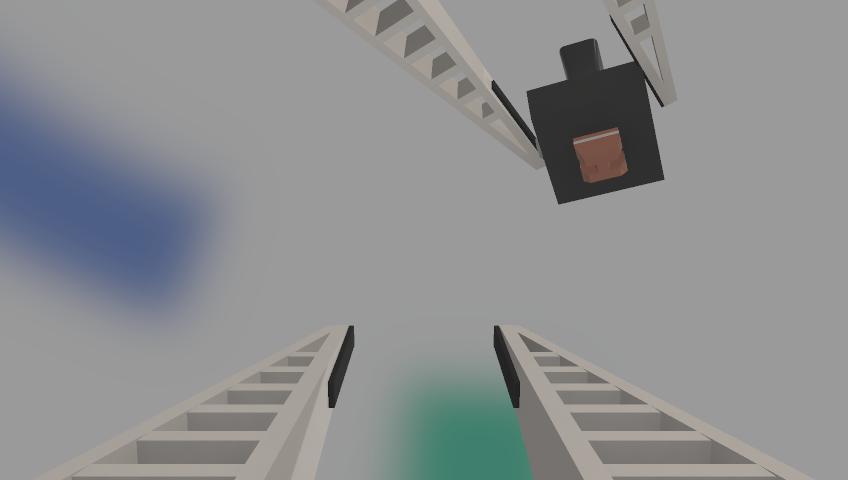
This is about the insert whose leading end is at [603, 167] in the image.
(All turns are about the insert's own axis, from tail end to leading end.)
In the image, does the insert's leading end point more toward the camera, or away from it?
Toward
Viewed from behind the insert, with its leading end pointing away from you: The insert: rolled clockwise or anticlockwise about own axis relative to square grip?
Anticlockwise
